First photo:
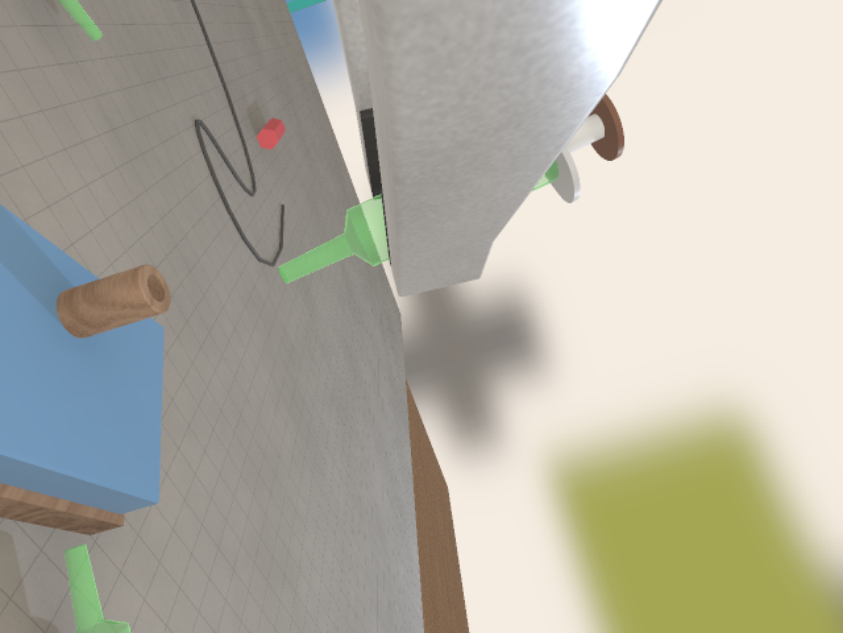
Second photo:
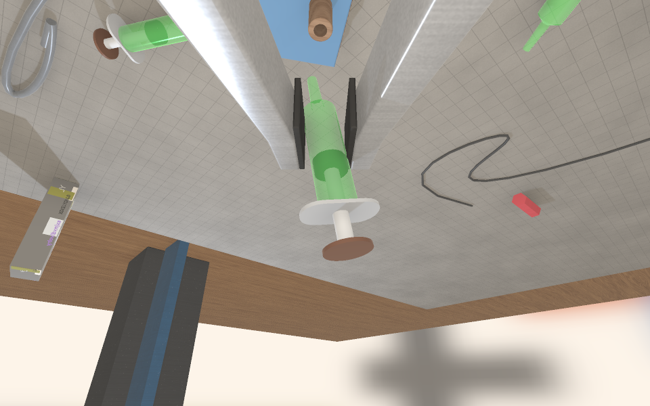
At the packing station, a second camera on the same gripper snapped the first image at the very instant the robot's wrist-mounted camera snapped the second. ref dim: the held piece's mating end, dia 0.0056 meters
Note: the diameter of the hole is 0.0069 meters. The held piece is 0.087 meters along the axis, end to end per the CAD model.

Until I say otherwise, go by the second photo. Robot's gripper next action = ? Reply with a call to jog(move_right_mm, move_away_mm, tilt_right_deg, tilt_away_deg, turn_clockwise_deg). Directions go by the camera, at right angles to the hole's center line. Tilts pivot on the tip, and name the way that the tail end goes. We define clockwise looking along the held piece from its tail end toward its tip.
jog(3.6, -6.0, -10, -1, 0)
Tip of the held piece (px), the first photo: (282, 275)
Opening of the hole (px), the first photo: (156, 288)
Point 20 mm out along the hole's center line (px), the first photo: (232, 264)
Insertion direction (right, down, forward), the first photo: [-0.95, 0.29, 0.08]
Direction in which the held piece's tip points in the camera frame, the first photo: [-0.90, 0.43, 0.00]
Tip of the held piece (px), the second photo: (311, 79)
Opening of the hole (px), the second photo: (320, 30)
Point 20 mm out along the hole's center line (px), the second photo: (320, 55)
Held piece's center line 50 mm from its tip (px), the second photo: (330, 164)
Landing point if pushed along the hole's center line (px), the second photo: (313, 41)
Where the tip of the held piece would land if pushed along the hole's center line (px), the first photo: (171, 310)
